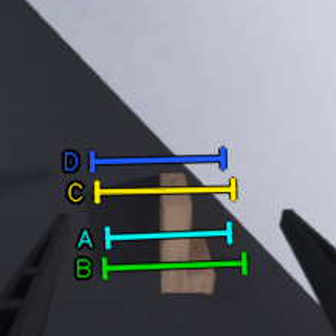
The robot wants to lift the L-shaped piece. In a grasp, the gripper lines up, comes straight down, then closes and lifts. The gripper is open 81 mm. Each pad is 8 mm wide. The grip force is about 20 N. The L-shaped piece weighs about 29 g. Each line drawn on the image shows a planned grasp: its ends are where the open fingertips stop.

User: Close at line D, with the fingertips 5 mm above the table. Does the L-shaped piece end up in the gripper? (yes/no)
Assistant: no
